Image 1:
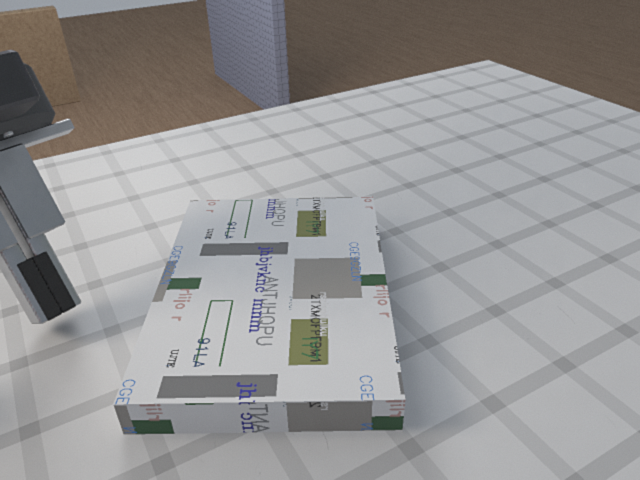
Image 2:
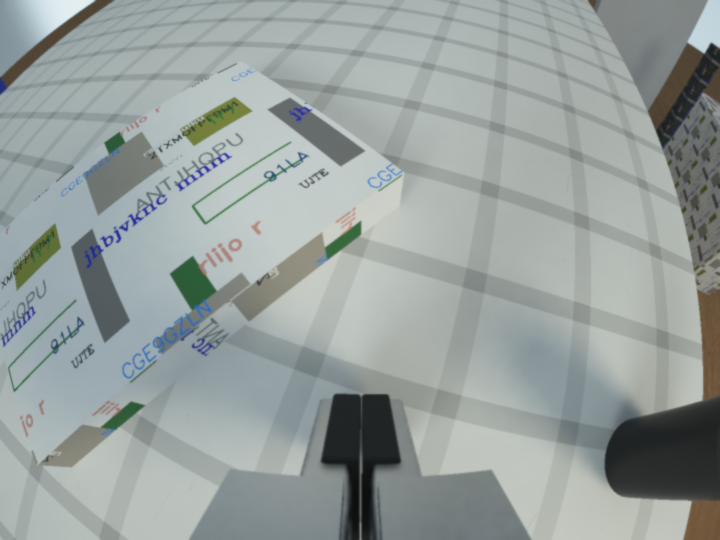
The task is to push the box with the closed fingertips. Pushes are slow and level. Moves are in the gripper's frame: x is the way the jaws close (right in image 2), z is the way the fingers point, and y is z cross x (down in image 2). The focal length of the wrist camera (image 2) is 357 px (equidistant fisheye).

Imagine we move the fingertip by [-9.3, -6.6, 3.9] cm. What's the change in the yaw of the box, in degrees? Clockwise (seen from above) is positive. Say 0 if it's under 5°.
0

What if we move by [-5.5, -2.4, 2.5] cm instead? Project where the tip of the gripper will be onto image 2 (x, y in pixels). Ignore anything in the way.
[209, 328]
